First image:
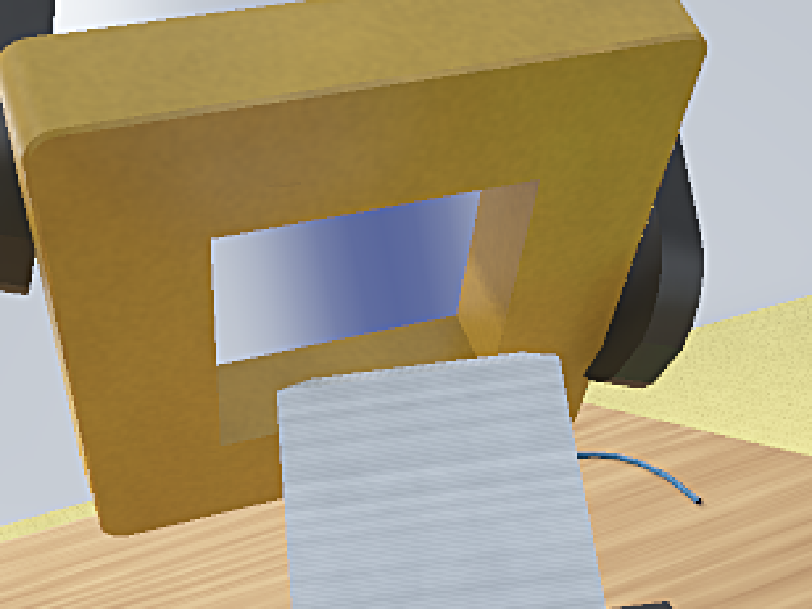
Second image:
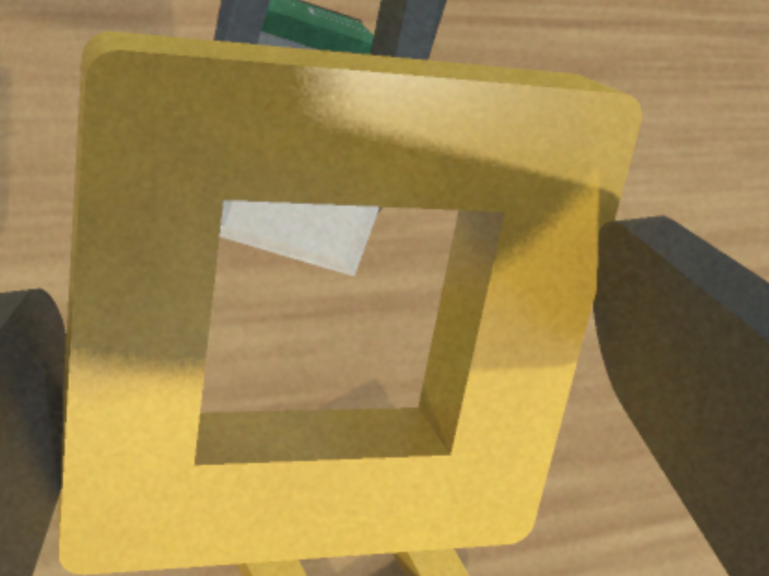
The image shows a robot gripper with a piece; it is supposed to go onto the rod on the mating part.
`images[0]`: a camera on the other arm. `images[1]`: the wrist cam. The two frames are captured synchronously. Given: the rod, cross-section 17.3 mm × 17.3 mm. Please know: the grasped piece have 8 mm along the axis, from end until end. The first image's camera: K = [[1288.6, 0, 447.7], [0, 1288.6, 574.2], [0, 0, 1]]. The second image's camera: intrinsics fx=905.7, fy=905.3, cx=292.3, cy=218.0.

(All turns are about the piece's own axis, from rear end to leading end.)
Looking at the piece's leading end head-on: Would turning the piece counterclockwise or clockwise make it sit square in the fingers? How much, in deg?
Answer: Clockwise, 15°

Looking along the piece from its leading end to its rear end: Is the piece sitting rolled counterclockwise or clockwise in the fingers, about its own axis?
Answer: Counterclockwise

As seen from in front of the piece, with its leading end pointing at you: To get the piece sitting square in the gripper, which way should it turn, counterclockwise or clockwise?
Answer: Clockwise

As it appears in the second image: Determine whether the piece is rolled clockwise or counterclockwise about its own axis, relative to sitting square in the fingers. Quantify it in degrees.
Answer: Clockwise, 15°
